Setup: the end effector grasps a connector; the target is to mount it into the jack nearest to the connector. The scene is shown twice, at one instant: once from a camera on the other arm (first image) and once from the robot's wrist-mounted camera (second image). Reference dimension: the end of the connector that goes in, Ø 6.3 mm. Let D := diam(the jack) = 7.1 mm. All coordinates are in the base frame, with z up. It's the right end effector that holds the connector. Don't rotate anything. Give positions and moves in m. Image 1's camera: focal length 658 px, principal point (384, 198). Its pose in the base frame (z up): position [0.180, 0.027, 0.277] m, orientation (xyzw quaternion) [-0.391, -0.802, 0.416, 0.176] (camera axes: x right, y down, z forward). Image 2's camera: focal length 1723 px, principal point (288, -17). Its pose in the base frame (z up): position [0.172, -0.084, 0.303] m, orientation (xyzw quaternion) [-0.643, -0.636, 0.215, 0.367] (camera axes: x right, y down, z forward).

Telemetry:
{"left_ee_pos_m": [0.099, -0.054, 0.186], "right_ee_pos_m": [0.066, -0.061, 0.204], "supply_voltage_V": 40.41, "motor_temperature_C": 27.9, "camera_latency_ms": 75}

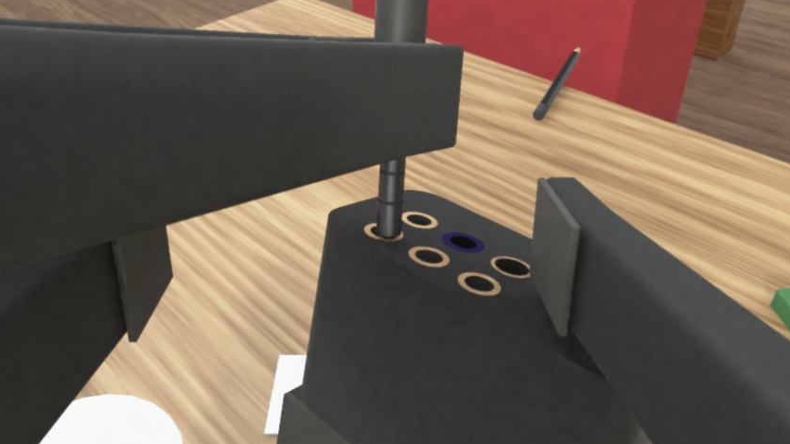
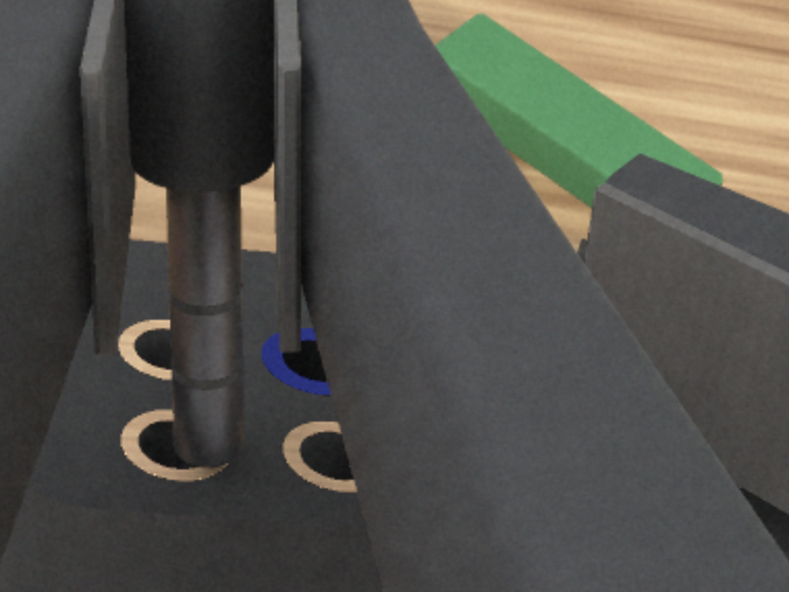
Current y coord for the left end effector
-0.054 m

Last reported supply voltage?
40.41 V
